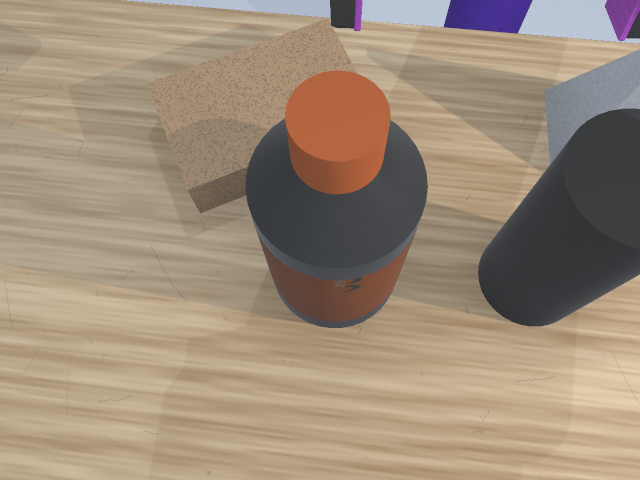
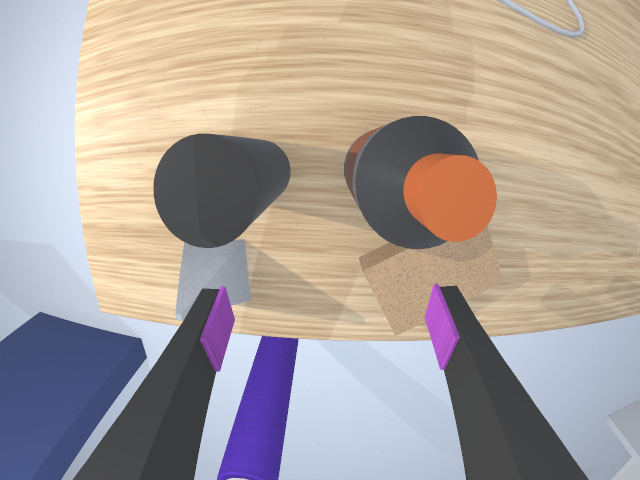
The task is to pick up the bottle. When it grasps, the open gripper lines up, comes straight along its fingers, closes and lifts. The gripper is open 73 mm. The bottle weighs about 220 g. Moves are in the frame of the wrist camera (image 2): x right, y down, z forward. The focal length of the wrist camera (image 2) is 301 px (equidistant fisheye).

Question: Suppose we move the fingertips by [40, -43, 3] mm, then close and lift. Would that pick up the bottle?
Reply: Yes

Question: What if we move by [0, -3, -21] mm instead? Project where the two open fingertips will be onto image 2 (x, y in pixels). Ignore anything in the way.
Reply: [210, 306] and [452, 303]

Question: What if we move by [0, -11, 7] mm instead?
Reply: [235, 272] and [423, 270]

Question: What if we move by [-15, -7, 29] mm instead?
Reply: [218, 275] and [376, 274]

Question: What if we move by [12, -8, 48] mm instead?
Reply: [278, 270] and [417, 267]

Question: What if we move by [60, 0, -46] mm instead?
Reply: [439, 345] and [628, 309]

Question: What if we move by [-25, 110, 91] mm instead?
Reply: [244, 414] and [340, 418]

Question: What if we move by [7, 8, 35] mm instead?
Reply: [266, 304] and [416, 302]

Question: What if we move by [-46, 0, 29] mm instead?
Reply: [163, 286] and [307, 290]
